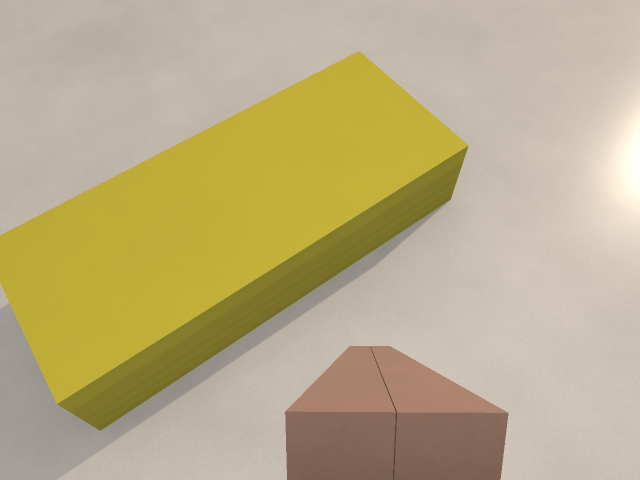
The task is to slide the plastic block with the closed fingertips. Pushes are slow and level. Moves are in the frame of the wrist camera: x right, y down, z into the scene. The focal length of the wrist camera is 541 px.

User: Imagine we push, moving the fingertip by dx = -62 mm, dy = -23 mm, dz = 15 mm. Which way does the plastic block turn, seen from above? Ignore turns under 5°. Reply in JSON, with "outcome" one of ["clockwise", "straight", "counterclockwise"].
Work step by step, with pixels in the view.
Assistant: The push goes from (368, 371) to (136, 272).
In the view, it goes mostly left.
The center of mass is at (244, 219). Projected to the push's height, it's at (240, 201).
The push's line passes below the center of mass.
Pushing left, below the center of mass, turns it clockwise.
Answer: {"outcome": "clockwise"}

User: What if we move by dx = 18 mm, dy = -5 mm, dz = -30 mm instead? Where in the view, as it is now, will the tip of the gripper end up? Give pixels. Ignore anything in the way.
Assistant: (476, 381)

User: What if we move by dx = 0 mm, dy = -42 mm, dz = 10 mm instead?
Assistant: (365, 202)

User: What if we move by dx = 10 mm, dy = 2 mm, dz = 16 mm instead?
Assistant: (398, 365)

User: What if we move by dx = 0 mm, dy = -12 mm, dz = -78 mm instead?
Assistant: (438, 444)

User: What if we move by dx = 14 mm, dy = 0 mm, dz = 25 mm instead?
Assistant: (410, 350)
